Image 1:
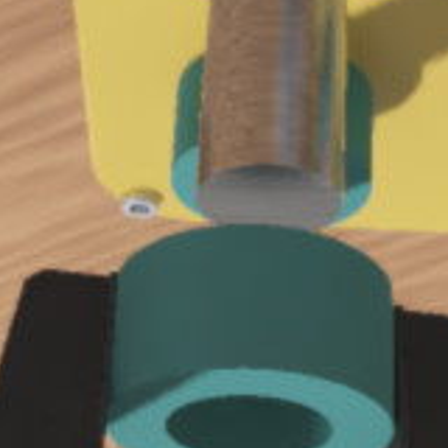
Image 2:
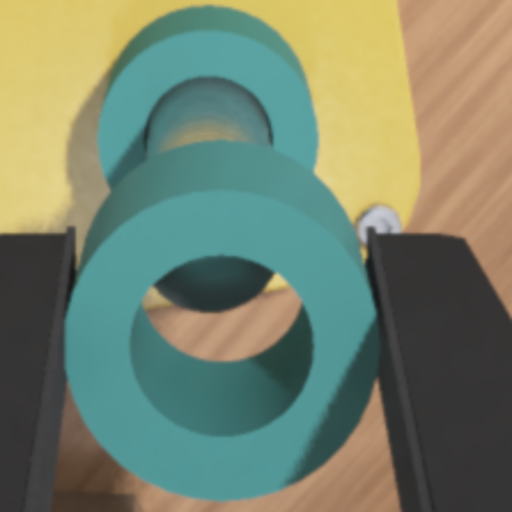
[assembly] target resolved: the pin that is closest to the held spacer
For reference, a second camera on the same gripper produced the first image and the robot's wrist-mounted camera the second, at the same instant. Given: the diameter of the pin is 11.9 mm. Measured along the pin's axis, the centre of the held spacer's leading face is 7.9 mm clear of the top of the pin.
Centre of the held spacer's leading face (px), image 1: (253, 288)
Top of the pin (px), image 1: (268, 201)
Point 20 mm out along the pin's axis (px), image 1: (258, 434)
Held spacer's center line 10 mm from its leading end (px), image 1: (249, 407)
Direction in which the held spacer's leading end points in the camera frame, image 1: [0.03, -0.84, 0.54]
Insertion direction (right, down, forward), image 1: [0.04, -0.84, 0.54]
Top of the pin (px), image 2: (209, 241)
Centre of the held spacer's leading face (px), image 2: (221, 279)
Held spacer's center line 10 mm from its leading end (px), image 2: (221, 335)
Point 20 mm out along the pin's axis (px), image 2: (211, 348)
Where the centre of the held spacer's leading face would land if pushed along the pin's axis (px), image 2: (220, 241)
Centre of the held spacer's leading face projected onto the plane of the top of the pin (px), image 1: (258, 200)

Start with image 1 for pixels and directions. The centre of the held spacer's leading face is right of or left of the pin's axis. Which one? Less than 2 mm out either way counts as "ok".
ok

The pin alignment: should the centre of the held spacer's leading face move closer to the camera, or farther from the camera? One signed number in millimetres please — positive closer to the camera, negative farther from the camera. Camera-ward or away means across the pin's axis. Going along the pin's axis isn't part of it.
-0.1

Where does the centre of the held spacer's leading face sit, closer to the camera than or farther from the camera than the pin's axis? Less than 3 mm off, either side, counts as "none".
none

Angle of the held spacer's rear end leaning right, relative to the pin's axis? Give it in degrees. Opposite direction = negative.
0.7
